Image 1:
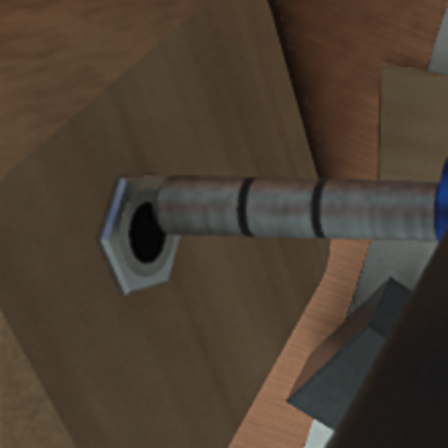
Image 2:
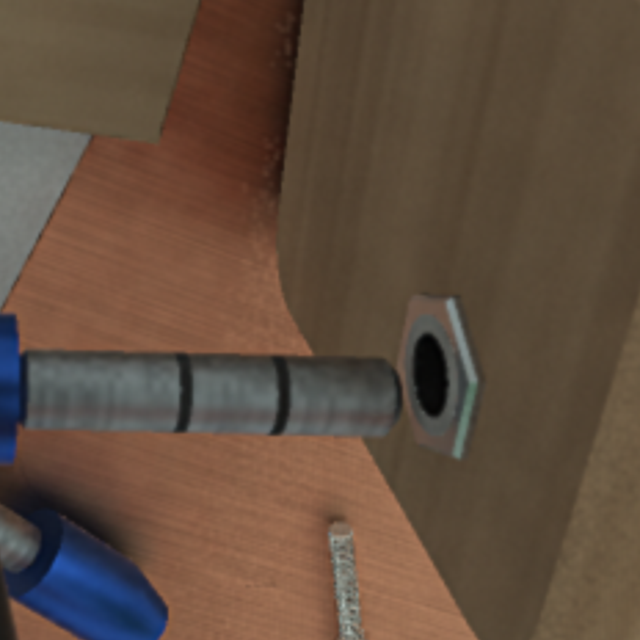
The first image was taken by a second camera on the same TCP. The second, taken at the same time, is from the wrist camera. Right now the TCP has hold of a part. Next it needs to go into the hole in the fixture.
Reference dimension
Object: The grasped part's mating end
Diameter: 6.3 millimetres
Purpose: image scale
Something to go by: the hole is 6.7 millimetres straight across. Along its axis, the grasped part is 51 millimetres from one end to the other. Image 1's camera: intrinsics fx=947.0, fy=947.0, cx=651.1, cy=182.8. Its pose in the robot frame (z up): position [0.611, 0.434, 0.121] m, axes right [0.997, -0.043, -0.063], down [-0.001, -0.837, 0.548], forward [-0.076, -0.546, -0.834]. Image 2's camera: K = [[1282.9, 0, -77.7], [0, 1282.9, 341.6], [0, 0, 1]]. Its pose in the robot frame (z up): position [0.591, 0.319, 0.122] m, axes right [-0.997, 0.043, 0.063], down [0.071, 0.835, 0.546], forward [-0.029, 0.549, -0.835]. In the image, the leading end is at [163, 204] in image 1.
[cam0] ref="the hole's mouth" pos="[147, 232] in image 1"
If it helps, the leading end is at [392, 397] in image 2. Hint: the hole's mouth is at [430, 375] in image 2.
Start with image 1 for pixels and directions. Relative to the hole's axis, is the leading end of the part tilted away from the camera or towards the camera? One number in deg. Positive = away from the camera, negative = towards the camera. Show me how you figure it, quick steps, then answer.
If it were straight, the part would be seen about 58° from end-on
It's seen about 64° from end-on
Its tail end leans 64 - 58 = 6° away from the camera, so its leading end points towards the camera
=> -6
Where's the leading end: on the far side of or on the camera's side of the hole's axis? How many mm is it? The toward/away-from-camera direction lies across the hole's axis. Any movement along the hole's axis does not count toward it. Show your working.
Image 1: leading end at [163, 204], hole at [147, 232]
Image 2: leading end at [392, 397], hole at [430, 375]
Let g be the gap along the axis, d the offset away from image 1's camera, and s the offset downward in image 1
s ≈ -3.0 mm
In image 1 it looks 1.4 mm out along the axis: 0.84 g + 0.54 d + 0.01 s = 1.4
In image 2 it looks 1.6 mm across the axis (down is positive): -0.95 d - 0.31 s = 1.6
Solving: g = 2.2 mm, d = -0.7 mm
=> 0.7 mm to the camera's side
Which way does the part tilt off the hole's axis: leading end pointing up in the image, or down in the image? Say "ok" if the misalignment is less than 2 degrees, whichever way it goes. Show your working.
Leading end at [163, 204]
20 mm back along its center line: [354, 209]
If it were straight, that would be at [348, 204]
The difference has a component of 4.1 px down in the image
At about 9.55 px/mm, that's 4.1 / 9.55 = 0.4 mm
Its tail end leans asin(0.4 / 20) = 1° that way, so its leading end points up in the image
=> ok
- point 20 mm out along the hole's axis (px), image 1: [330, 233]
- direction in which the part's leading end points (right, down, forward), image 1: [-1.00, -0.02, -0.02]
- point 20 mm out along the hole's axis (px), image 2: [172, 393]
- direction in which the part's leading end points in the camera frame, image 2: [1.00, 0.02, 0.02]
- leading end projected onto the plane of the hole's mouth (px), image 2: [418, 395]
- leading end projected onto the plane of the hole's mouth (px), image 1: [144, 204]
